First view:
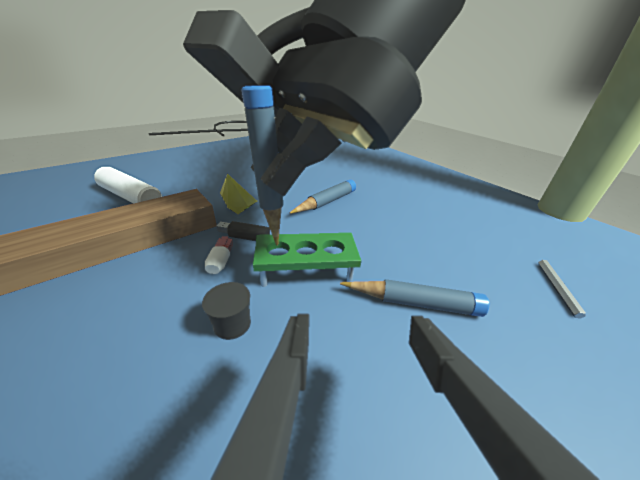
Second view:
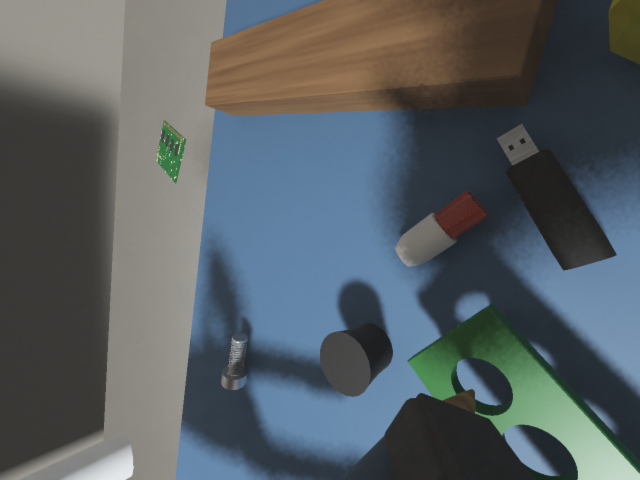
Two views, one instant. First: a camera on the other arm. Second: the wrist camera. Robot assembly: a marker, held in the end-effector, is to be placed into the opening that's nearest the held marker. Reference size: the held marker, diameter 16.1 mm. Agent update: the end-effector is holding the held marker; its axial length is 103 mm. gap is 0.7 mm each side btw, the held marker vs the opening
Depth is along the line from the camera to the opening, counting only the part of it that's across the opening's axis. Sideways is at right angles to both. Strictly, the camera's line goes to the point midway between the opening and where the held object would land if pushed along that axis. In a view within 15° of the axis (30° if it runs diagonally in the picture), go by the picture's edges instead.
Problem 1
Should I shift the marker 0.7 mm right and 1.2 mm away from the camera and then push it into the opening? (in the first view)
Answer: Not yet. Tilt the marker's rear end 3° right and 5° towards the camera, pivoting on its leading end. Then make that move, and guide it straight in.

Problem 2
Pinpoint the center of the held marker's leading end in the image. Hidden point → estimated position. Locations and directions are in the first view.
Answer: (277, 244)

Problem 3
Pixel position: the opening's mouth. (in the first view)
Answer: (278, 248)

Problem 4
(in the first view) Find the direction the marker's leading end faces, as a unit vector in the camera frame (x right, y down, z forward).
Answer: [0.03, 0.85, 0.53]

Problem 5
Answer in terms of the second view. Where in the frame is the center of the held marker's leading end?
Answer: (472, 391)

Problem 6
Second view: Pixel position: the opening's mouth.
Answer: (480, 386)

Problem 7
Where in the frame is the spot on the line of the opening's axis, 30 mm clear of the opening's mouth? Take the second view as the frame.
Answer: (452, 440)

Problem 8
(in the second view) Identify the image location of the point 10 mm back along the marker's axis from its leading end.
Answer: (464, 404)

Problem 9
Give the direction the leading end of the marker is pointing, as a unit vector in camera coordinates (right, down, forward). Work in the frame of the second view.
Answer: [0.63, 0.08, 0.77]

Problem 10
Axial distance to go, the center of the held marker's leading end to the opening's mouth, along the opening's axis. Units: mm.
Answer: 4.3 mm

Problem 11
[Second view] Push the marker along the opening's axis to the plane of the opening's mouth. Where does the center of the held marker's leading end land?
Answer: (475, 385)

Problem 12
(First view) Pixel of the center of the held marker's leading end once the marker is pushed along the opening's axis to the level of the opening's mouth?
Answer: (277, 249)
